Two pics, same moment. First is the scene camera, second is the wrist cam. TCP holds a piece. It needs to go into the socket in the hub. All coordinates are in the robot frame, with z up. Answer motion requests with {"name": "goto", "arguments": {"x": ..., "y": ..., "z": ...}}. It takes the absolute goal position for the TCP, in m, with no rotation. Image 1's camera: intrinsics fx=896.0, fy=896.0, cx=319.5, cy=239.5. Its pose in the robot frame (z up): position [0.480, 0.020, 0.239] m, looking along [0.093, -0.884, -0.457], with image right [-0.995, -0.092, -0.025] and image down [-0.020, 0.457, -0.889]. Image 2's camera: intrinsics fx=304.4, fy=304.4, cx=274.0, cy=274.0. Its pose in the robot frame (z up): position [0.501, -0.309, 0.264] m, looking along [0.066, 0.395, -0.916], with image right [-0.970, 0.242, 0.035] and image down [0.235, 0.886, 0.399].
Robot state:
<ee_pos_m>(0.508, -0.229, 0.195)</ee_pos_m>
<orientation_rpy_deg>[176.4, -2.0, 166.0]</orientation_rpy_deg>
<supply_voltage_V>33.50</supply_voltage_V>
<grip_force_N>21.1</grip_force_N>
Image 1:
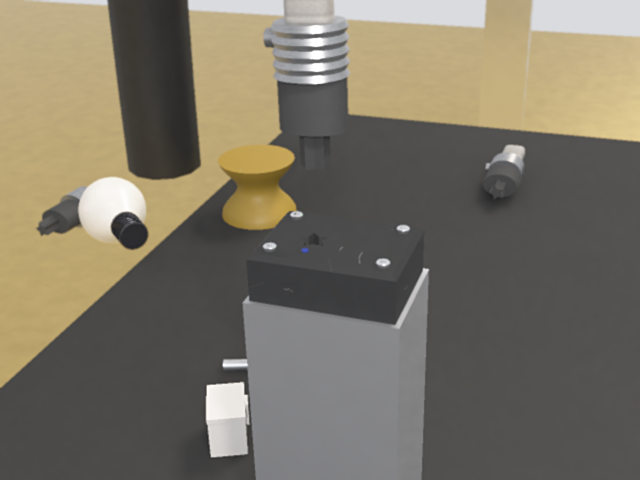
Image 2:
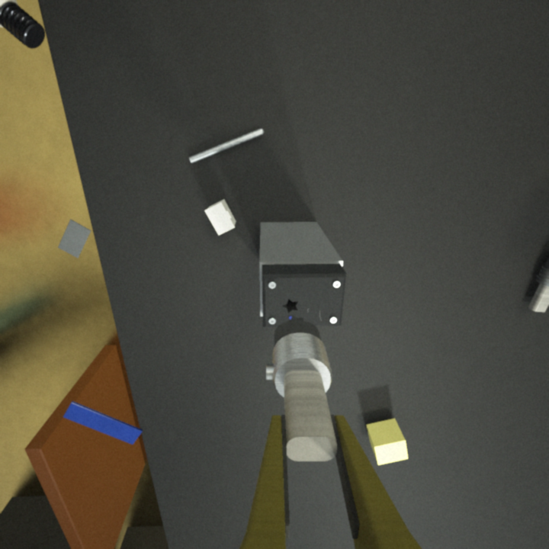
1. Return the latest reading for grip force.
21.1 N
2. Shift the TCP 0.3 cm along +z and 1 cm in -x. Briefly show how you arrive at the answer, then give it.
Now at (0.508, -0.229, 0.195)
Move by (-0.010, 0.000, 0.003)
x: 0.508 - 0.010 = 0.498
y: -0.229 + 0.000 = -0.229
z: 0.195 + 0.003 = 0.198
=> {"name": "goto", "arguments": {"x": 0.498, "y": -0.229, "z": 0.198}}
